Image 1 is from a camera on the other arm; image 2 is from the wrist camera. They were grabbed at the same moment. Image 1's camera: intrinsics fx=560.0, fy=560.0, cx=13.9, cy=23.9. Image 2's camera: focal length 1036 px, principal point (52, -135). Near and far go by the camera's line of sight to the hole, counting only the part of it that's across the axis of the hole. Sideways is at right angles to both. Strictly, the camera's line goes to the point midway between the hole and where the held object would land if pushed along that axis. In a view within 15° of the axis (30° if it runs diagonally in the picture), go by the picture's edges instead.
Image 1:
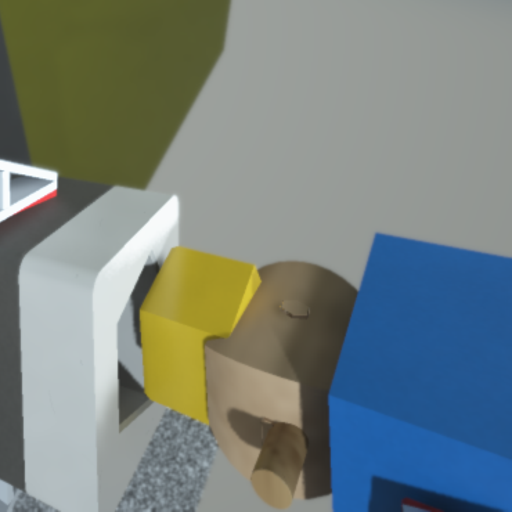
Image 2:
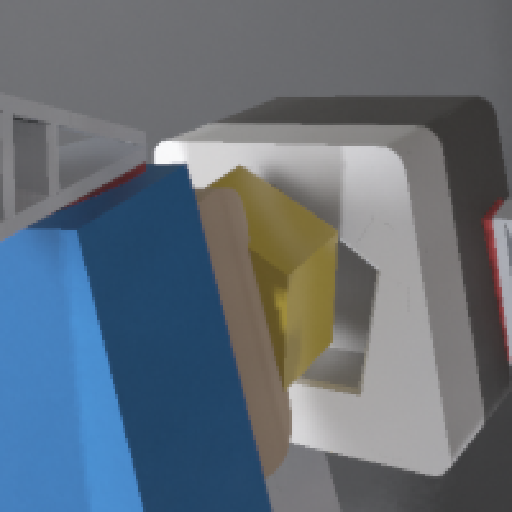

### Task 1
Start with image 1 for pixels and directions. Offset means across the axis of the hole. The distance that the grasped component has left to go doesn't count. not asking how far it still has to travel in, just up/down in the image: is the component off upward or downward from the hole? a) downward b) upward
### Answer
b
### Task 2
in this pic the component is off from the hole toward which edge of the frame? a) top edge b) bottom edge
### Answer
a
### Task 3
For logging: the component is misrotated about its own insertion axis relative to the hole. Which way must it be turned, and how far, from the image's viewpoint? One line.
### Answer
clockwise 3 degrees
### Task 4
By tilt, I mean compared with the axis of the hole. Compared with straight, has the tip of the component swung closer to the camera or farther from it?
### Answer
farther
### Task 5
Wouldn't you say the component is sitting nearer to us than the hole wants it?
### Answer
No
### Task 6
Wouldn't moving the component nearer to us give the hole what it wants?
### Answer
Yes
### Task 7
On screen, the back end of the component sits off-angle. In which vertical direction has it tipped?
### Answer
Down
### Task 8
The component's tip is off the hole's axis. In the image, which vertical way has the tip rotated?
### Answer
Up
